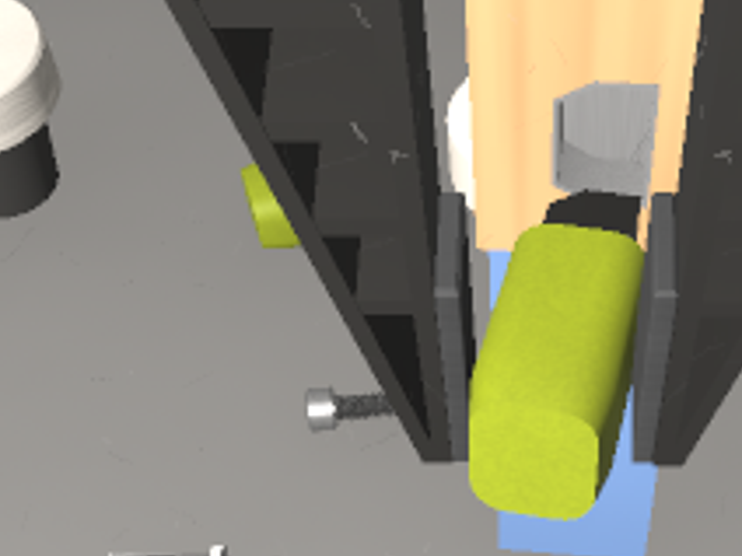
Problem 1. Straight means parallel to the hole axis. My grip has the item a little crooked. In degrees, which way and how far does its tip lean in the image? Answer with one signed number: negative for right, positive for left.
-6°
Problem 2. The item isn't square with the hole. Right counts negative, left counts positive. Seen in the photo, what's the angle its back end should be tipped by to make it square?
-6°
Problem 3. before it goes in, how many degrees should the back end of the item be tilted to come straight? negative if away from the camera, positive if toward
-6°
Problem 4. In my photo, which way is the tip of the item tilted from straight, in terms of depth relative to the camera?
Away from the camera
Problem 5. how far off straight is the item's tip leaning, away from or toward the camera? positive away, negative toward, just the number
+6°
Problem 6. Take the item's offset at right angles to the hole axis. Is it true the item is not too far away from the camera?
No
